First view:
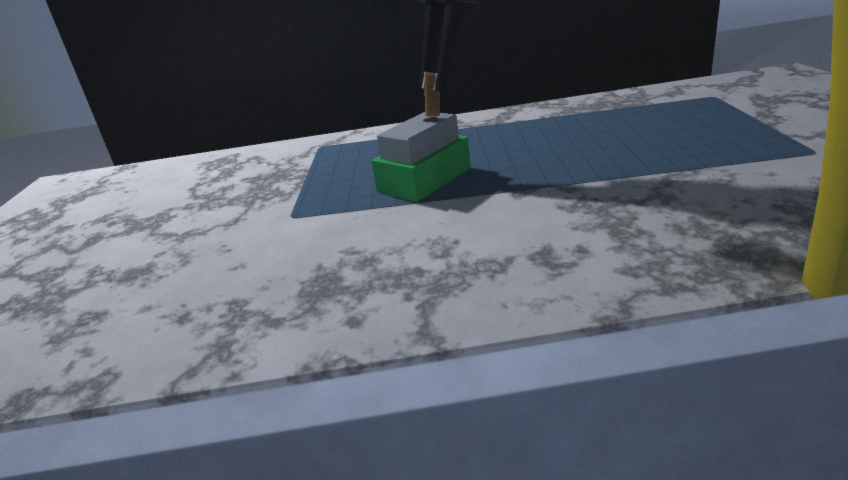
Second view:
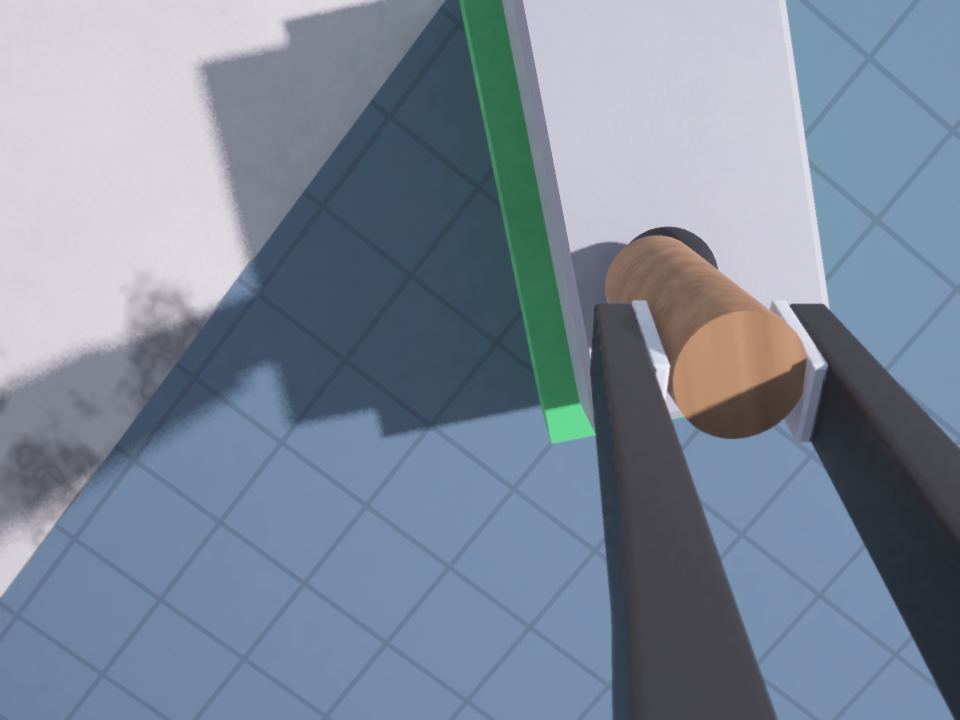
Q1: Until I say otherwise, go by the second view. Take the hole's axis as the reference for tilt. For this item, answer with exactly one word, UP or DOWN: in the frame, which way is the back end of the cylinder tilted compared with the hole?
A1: DOWN
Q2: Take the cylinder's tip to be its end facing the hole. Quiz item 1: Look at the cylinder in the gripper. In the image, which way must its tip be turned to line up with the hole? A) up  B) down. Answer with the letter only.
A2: B
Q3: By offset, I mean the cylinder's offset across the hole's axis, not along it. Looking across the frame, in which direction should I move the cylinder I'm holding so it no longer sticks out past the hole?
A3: To the right.
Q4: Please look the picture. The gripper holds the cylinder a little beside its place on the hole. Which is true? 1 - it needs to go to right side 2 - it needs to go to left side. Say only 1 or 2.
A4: 1
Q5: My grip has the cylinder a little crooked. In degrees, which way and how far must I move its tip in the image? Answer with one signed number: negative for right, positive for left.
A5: -3°
